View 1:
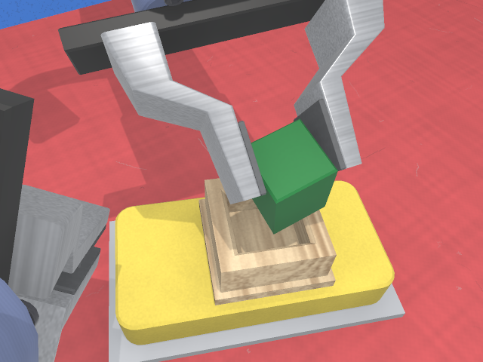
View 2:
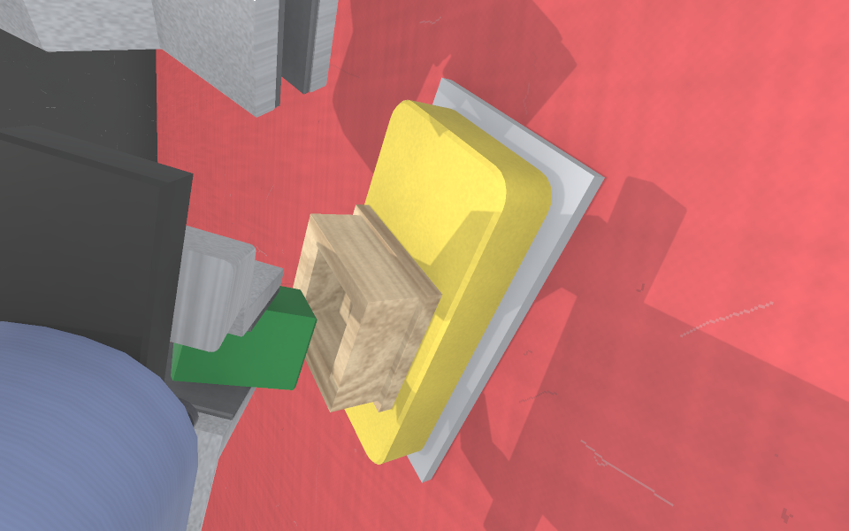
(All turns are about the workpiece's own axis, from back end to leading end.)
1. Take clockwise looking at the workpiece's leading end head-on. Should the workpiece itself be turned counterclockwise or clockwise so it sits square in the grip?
Counterclockwise

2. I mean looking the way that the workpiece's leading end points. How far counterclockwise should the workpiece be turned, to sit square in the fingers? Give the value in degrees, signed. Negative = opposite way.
-8

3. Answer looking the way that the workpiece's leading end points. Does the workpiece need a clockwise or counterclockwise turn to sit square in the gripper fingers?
Clockwise
